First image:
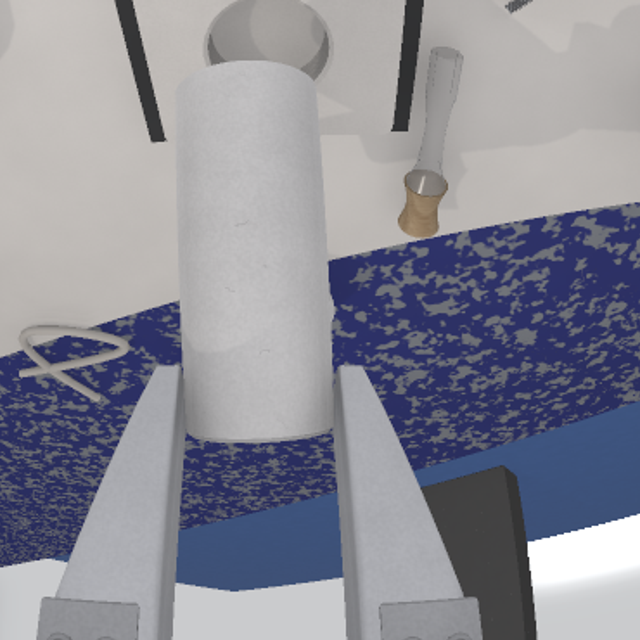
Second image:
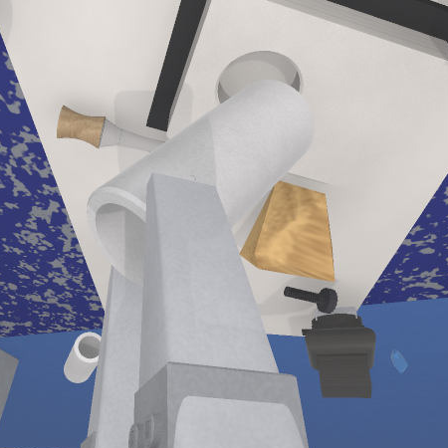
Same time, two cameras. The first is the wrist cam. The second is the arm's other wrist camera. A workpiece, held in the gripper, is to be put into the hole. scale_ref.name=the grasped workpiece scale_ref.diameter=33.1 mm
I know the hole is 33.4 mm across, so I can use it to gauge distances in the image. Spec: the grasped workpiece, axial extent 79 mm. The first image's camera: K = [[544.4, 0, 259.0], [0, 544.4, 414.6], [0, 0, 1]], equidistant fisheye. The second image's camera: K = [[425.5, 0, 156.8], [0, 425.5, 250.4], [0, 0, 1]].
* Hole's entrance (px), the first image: [268, 51]
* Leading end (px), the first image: [245, 93]
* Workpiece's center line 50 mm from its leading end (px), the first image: [254, 298]
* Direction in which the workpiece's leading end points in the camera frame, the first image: [-0.04, -0.99, -0.12]
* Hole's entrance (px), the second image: [258, 92]
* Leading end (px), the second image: [270, 125]
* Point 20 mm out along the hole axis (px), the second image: [259, 122]
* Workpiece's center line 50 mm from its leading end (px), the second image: [192, 190]
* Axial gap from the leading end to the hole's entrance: 0.0273 m
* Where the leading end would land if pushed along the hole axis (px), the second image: [268, 81]
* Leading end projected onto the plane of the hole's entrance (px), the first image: [247, 46]
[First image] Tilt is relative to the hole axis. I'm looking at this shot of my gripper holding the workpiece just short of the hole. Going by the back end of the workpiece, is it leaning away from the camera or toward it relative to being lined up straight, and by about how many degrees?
Away from the camera, 33°
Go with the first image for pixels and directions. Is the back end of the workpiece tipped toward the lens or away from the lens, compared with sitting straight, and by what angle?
Away from the lens, 33°
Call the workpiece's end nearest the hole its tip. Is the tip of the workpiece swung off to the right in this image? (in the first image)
No.
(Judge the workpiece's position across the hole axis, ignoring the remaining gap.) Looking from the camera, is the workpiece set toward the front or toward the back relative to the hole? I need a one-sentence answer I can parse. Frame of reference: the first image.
It is set toward the front.
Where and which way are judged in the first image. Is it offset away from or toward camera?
Toward
